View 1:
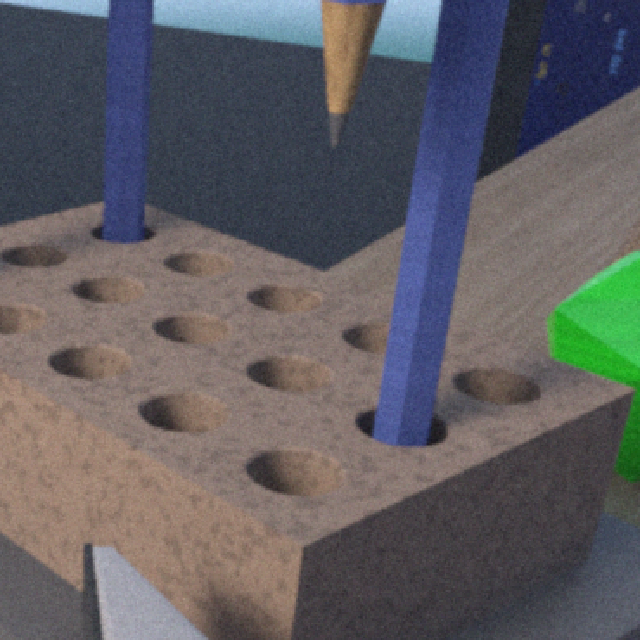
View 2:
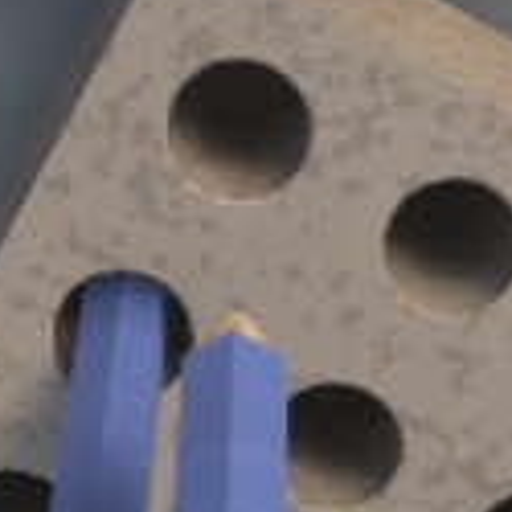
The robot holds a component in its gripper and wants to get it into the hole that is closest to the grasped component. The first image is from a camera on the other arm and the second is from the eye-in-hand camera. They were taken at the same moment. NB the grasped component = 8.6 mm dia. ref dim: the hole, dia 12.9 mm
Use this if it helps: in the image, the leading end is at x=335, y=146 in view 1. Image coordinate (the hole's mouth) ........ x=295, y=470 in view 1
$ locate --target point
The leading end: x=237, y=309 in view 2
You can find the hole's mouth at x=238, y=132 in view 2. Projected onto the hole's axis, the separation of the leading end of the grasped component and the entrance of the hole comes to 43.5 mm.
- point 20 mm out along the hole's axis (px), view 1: x=312, y=334
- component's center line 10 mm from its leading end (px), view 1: x=346, y=58
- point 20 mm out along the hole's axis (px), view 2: x=236, y=199
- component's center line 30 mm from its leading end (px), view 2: x=233, y=454
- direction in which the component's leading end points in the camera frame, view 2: [-0.02, -0.46, 0.89]
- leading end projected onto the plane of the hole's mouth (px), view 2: x=241, y=148
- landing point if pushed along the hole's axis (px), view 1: x=296, y=465

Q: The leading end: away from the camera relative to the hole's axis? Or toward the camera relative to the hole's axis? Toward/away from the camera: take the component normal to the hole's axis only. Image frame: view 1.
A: away

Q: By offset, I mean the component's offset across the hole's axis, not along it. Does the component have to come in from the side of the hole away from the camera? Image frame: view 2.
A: Yes

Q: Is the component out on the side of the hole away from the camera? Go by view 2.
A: Yes
